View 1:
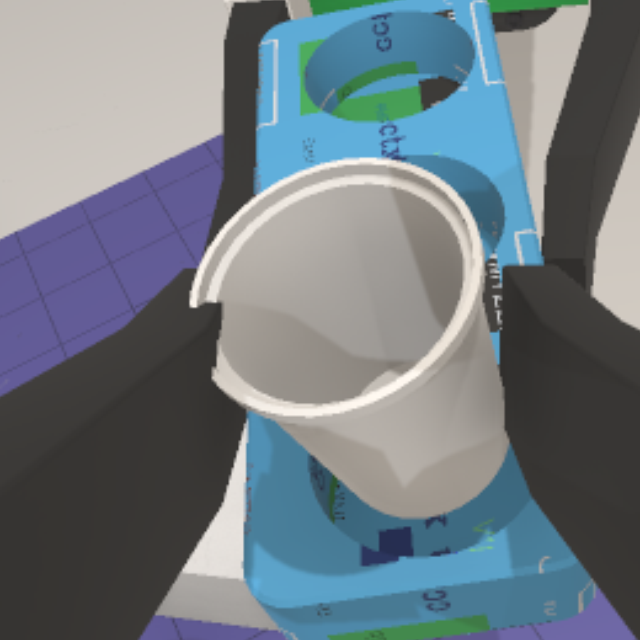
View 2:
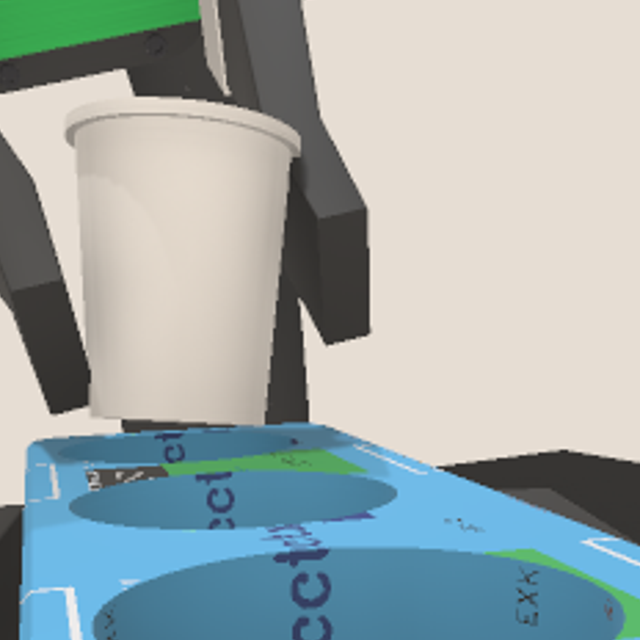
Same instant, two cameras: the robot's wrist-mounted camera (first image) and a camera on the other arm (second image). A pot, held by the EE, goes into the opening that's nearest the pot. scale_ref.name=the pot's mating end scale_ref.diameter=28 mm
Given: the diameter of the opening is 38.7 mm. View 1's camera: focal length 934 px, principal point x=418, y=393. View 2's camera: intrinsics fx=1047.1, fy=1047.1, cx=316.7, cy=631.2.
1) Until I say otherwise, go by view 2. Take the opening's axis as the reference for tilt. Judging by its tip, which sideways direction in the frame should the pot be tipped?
Right

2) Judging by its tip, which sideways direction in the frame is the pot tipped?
Left

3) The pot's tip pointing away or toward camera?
toward

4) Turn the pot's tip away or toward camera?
away

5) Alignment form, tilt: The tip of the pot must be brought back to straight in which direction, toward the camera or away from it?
The tip must be brought back 6° away from the camera.
